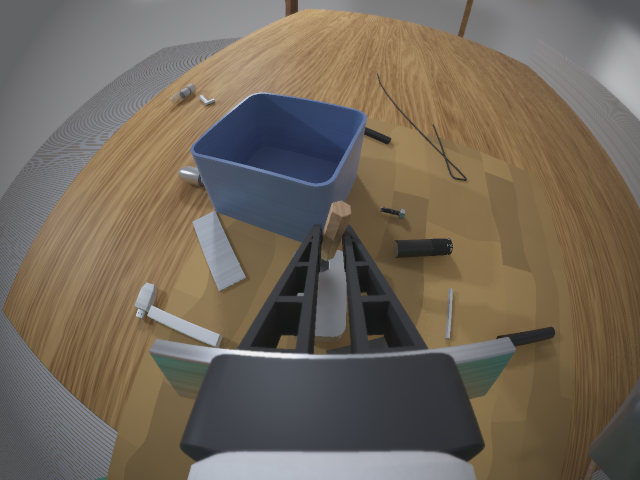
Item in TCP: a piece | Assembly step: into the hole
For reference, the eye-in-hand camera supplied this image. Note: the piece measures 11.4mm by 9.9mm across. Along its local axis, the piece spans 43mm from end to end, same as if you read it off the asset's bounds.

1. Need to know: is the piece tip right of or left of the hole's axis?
right
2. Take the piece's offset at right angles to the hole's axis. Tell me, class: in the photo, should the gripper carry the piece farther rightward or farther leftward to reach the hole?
It should carry it farther leftward.
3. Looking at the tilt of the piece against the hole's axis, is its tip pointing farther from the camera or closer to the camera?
closer
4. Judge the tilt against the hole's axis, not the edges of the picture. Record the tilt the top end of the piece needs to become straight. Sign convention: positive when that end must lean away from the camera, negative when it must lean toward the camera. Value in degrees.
-3°
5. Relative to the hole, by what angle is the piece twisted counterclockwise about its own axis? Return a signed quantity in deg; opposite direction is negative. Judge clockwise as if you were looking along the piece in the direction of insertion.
2
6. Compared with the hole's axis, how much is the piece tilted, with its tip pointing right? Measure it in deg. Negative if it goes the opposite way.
-8
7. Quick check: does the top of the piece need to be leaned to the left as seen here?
Yes.
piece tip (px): (325, 253)
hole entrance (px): (321, 264)
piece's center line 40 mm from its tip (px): (340, 212)
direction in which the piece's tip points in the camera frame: [-0.18, 0.55, 0.81]
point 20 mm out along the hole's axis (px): (322, 249)
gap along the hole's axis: 18 mm
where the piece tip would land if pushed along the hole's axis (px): (324, 266)
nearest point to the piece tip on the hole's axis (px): (322, 251)
